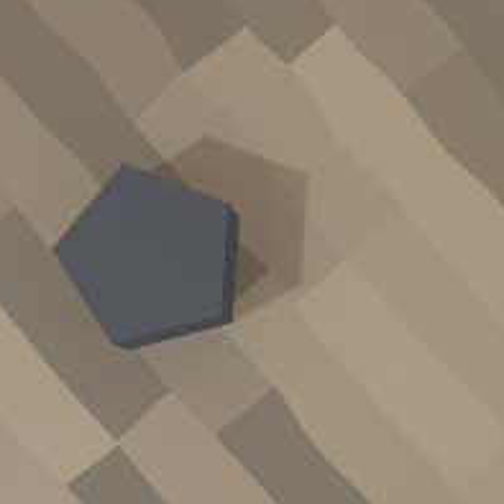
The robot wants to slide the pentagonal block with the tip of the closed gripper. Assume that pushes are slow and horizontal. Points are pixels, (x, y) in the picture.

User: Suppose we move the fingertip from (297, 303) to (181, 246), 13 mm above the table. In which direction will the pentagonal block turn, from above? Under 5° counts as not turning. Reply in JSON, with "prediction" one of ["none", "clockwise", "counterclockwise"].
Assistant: {"prediction": "counterclockwise"}
